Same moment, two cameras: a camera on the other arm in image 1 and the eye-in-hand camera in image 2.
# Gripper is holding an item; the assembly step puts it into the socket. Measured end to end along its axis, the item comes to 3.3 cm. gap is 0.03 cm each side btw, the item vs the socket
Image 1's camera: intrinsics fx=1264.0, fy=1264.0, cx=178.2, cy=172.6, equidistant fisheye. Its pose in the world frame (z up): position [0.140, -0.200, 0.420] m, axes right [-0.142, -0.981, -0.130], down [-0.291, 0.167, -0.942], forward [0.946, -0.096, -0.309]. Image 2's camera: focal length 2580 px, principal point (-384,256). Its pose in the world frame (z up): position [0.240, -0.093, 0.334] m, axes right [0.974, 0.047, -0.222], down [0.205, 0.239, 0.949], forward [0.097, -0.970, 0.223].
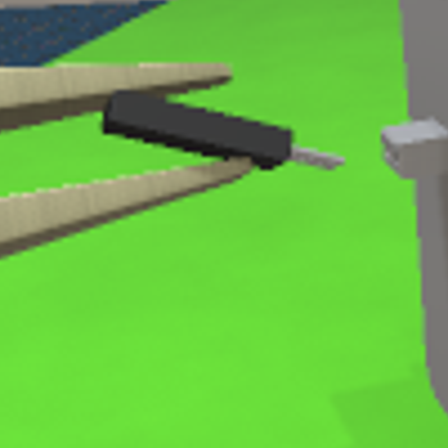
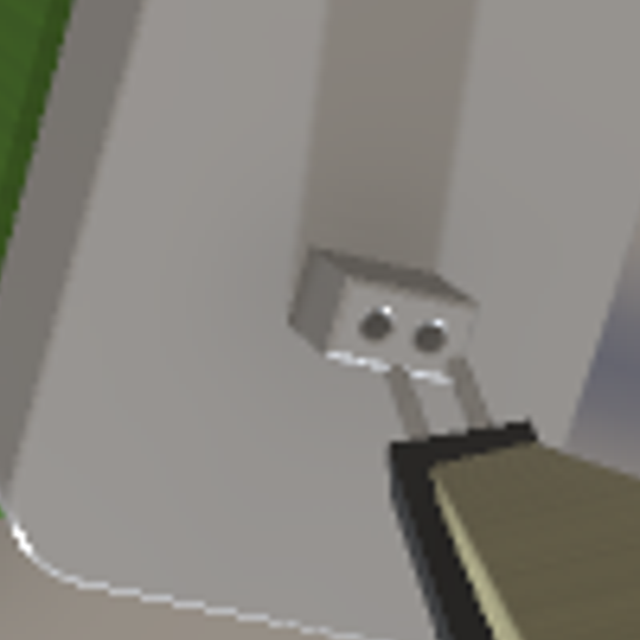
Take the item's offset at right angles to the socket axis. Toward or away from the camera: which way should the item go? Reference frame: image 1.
Away from the camera

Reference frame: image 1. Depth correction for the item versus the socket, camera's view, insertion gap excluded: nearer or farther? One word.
farther

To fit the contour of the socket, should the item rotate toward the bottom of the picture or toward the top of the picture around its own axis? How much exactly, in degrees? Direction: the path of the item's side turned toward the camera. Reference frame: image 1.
Down, 27°

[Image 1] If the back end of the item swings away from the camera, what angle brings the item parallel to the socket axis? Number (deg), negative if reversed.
+6

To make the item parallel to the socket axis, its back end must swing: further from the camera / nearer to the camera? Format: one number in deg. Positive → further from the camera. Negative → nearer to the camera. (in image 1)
+6
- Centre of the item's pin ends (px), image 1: (338,164)
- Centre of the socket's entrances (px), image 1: (390,153)
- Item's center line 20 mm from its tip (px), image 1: (201,132)
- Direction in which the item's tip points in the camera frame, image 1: [0.96, 0.22, 0.19]
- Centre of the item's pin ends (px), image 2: (426,368)
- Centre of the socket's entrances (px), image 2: (404,332)
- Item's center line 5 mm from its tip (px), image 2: (445,422)
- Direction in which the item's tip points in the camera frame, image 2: [0.02, -0.59, 0.81]
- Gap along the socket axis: 8.1 mm
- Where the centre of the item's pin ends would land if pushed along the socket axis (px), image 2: (380,332)
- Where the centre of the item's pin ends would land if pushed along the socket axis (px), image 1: (393,154)

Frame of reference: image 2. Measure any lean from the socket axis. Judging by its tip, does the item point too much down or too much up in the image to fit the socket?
up

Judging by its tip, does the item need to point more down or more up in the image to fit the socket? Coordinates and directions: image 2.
down
